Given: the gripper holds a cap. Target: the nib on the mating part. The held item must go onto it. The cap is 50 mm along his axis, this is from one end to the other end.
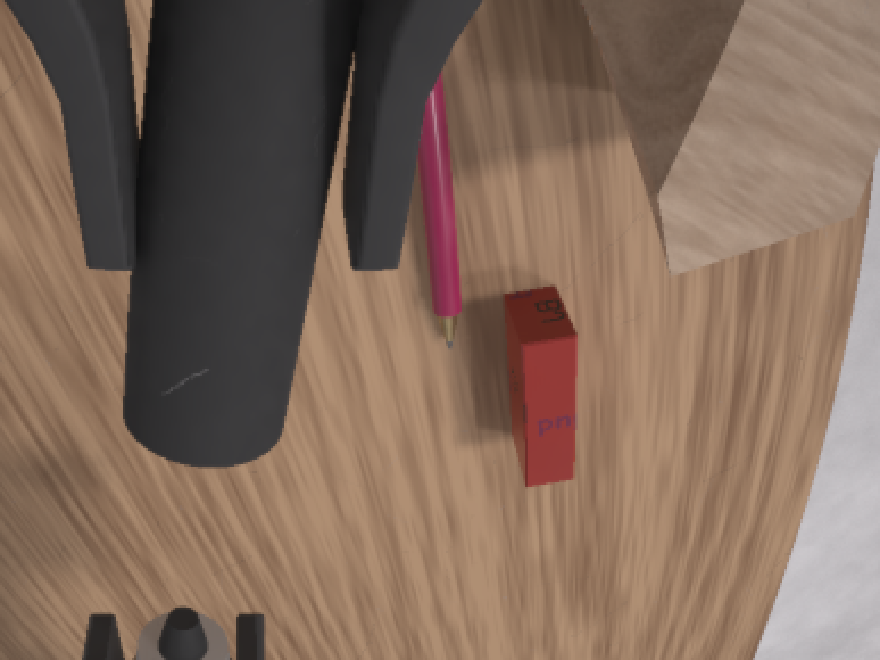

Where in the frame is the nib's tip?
(183, 618)

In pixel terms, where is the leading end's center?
(203, 416)

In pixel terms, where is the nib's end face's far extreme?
(183, 606)

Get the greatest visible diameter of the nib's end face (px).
32

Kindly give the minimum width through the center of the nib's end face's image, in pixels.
24

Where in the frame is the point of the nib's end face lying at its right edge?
(198, 618)

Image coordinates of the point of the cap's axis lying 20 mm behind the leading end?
(224, 244)

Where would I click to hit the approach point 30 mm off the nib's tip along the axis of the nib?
(184, 431)

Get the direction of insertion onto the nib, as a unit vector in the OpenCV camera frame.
[-0.06, 0.83, 0.56]

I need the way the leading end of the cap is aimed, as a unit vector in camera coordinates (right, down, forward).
[-0.13, 0.81, 0.57]

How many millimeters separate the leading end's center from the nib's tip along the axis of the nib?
30.2 mm

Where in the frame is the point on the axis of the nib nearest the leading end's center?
(184, 429)

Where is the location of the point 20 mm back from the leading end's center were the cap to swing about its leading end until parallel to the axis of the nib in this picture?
(209, 241)

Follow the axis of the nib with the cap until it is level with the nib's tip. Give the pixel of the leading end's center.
(198, 604)

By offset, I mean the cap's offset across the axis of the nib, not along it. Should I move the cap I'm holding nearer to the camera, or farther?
I should move it nearer.

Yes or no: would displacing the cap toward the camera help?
Yes

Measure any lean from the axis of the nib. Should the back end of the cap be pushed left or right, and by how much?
Left, 4°

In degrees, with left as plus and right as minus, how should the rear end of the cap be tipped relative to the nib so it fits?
+4°

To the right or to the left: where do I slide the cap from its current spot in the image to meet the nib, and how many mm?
To the left, 1.9 mm

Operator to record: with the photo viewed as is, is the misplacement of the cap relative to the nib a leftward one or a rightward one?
Rightward

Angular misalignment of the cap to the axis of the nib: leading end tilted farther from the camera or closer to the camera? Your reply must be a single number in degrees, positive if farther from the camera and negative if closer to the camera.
1
